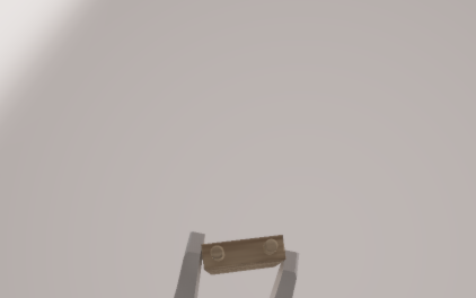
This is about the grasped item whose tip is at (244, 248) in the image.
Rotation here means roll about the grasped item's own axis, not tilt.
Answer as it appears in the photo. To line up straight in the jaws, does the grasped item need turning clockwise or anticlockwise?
Clockwise
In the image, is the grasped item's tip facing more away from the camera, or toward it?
Toward
